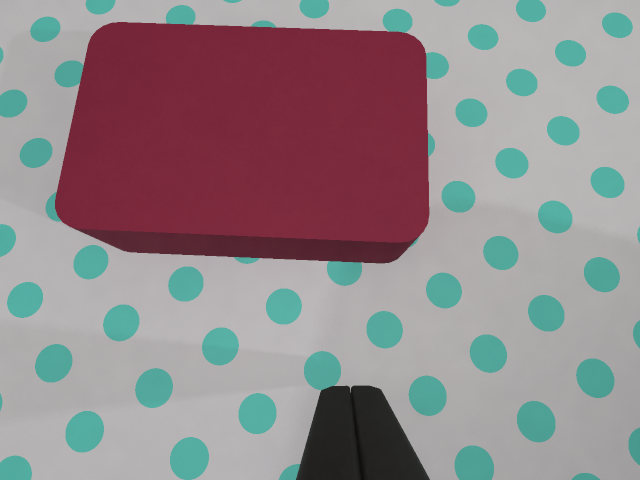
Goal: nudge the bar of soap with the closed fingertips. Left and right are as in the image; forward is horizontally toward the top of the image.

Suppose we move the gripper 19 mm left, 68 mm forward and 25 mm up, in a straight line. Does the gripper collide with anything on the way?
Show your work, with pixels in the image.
Path of the gripper's tip: [350, 393] to [268, 85]
Height above the table: 8 mm to 32 mm
After 36 mm, a finger hits the bar of soap at [330, 243].
Answer: Yes
